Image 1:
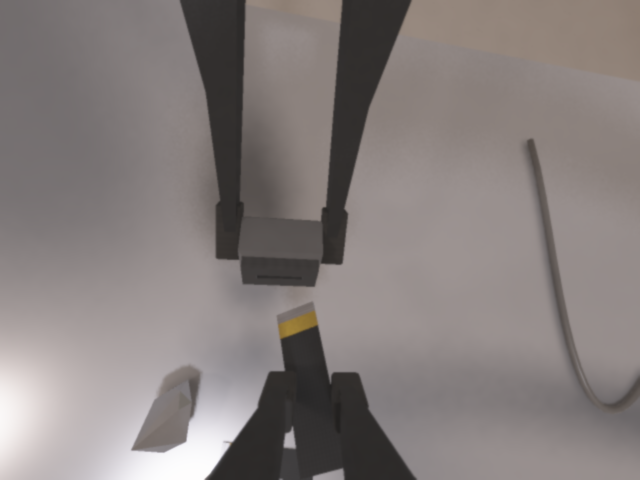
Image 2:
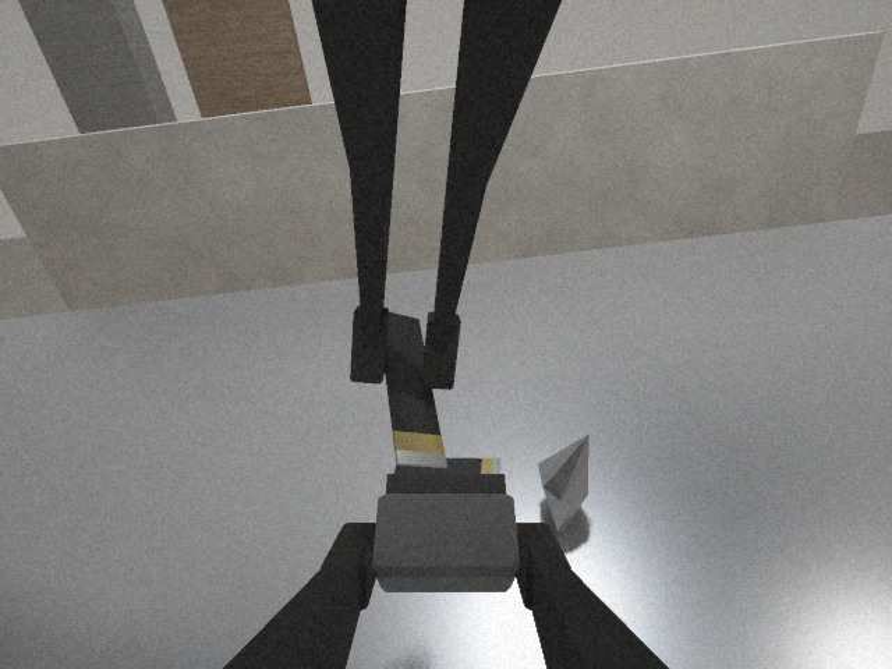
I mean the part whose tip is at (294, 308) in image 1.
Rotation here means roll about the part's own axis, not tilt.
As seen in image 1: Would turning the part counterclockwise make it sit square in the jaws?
No

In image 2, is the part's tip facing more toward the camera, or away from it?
Toward

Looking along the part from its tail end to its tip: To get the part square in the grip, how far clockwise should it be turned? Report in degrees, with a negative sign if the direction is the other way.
26

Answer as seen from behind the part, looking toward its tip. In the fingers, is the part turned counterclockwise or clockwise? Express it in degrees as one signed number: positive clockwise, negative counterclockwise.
-26
